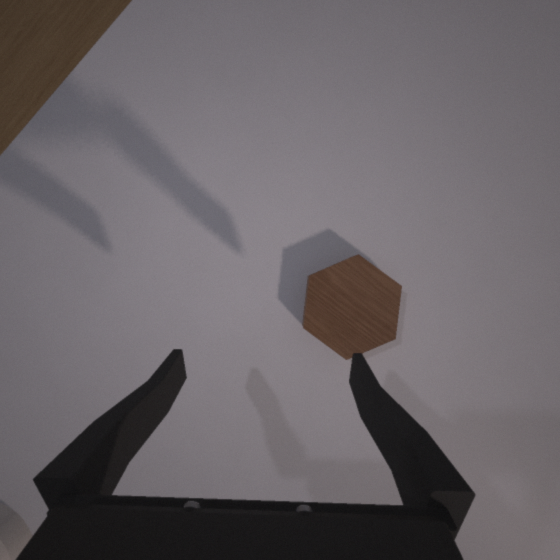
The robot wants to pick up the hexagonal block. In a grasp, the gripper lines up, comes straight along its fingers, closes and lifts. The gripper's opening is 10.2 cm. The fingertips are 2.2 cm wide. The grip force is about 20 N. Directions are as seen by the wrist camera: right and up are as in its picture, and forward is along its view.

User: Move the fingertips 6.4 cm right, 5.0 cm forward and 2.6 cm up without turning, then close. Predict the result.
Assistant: It's held firmly, and lifts cleanly.

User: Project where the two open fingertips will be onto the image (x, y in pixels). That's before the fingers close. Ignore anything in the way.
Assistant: (286, 311) and (411, 313)

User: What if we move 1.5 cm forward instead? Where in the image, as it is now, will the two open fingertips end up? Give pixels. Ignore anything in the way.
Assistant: (193, 356) and (344, 360)

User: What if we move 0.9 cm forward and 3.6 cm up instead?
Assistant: (190, 305) and (346, 308)

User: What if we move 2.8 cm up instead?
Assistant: (184, 319) and (350, 322)

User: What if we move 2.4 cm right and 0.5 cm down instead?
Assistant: (224, 373) and (390, 377)

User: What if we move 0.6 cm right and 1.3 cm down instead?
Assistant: (194, 385) and (360, 390)

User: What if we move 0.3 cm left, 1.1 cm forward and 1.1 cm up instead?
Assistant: (187, 342) and (341, 346)
